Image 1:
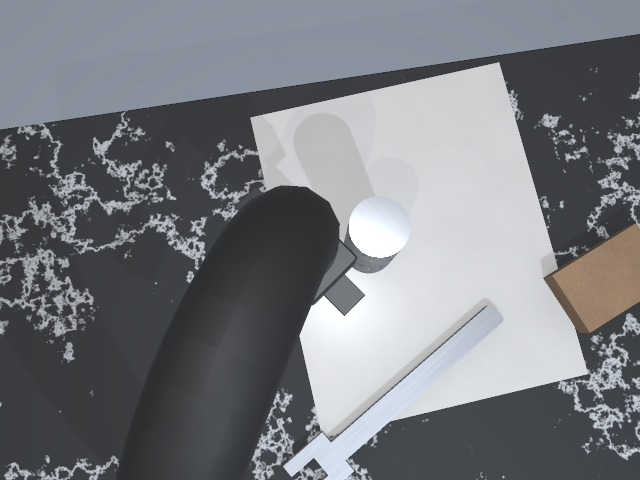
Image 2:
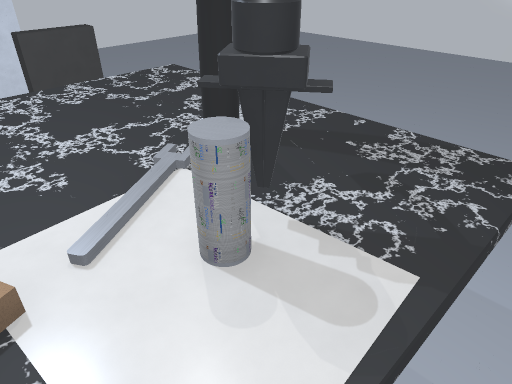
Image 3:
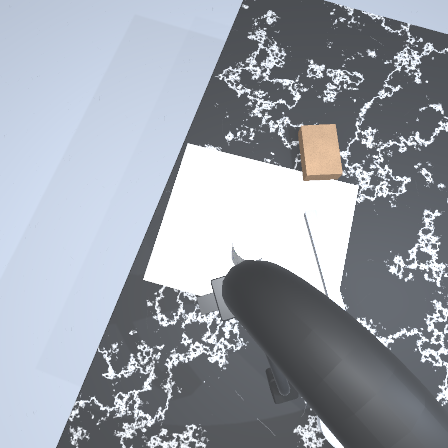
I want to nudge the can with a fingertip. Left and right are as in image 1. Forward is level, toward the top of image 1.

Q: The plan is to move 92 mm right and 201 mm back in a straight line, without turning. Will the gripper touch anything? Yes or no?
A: No
